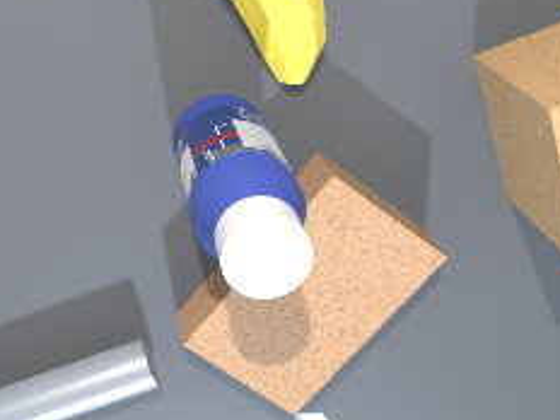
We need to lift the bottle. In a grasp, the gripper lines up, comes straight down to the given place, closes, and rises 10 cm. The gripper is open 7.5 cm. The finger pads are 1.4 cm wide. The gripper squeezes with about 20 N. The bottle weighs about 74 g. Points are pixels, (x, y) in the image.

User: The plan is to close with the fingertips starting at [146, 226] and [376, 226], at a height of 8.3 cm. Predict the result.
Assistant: It's held firmly, and lifts cleanly.
